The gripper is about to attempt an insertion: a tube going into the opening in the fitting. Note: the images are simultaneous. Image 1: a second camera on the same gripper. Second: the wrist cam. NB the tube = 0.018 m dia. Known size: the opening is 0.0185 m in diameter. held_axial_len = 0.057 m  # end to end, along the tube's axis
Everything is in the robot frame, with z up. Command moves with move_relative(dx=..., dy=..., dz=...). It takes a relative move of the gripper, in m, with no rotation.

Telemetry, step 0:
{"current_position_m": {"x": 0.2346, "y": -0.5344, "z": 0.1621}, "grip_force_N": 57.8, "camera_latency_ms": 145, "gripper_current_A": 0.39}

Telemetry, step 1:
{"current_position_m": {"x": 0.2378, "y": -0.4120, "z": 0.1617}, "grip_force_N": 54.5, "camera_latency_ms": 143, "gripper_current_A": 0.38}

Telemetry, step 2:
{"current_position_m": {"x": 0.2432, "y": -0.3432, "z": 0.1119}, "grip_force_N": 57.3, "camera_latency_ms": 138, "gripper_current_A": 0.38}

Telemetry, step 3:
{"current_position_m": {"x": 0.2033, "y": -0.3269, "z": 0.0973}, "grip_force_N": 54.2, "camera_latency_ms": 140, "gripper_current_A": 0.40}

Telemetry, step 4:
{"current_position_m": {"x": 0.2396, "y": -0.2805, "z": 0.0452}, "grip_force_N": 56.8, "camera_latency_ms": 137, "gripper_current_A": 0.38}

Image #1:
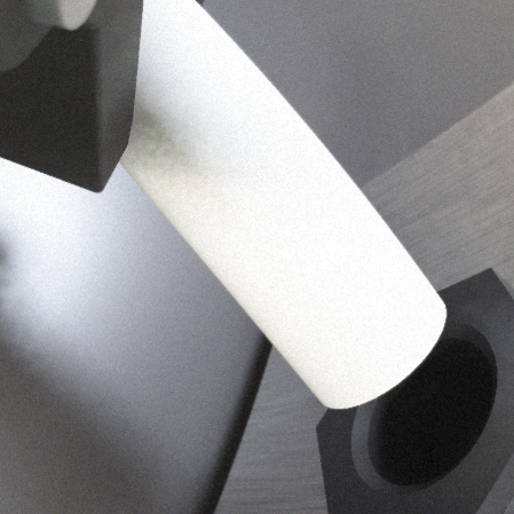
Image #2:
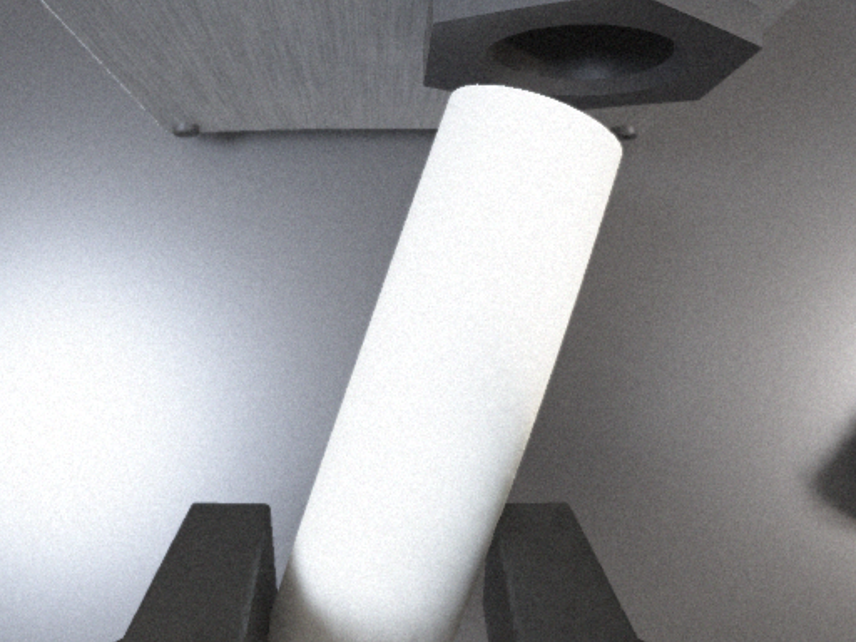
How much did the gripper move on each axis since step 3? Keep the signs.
{"x": 0.0363, "y": 0.0464, "z": -0.0521}
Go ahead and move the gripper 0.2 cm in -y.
move_relative(dx=0.0000, dy=-0.0020, dz=0.0000)
